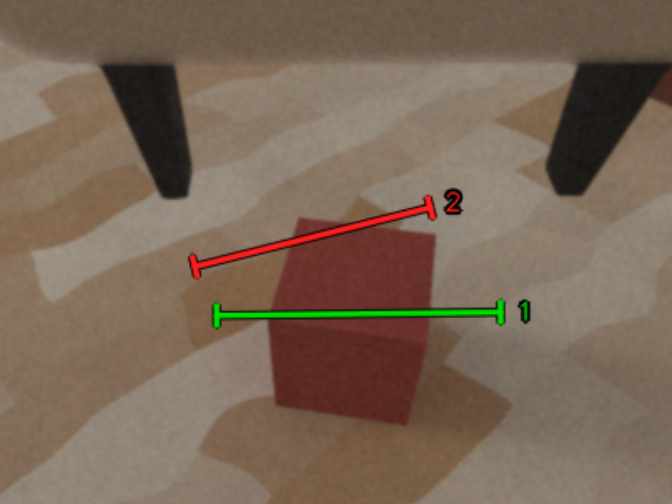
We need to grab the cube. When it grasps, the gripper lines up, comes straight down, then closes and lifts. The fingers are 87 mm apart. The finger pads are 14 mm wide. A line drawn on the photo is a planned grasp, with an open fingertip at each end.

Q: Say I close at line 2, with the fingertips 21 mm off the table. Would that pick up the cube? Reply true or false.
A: false
